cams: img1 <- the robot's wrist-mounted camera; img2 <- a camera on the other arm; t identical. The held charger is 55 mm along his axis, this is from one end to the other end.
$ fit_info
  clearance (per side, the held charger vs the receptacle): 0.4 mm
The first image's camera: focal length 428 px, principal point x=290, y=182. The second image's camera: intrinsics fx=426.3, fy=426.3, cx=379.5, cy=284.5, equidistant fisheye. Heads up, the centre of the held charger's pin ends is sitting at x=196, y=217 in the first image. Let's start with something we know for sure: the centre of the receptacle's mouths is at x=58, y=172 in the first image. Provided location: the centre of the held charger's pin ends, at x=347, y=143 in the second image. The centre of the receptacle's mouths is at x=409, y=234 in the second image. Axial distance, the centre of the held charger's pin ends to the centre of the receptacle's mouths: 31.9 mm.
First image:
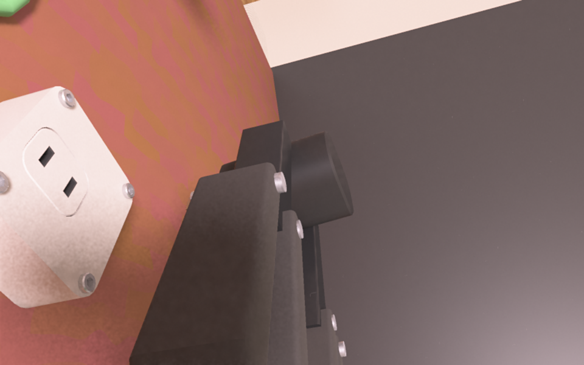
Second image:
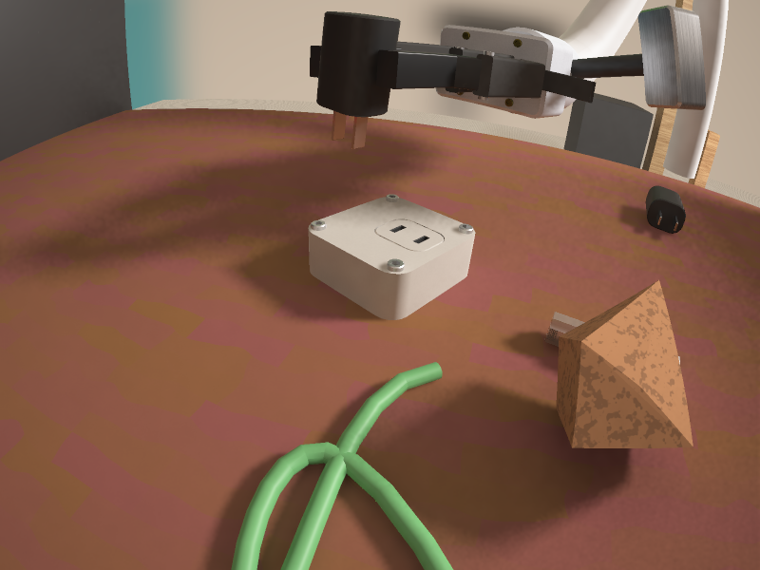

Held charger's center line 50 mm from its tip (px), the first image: x=326, y=177
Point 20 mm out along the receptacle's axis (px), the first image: x=114, y=158
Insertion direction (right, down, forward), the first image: [-0.96, 0.21, 0.16]
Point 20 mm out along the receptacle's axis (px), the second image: x=414, y=189
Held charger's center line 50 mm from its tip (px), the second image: x=360, y=27
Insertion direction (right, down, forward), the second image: [-0.06, 0.83, 0.56]
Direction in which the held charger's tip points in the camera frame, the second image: [-0.13, 0.78, 0.61]
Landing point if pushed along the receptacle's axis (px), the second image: x=345, y=211
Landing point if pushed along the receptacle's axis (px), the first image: x=117, y=234
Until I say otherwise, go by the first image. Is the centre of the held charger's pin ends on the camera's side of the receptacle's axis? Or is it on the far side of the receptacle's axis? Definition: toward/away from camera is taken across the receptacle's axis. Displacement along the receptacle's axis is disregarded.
Far side
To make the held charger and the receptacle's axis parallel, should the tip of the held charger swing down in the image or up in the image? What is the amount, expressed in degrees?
Up, 5 degrees
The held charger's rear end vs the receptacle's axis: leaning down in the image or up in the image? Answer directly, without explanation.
Up
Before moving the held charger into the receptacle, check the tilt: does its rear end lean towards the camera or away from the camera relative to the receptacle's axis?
Towards
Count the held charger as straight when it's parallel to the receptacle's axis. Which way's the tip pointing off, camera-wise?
Away from the camera.
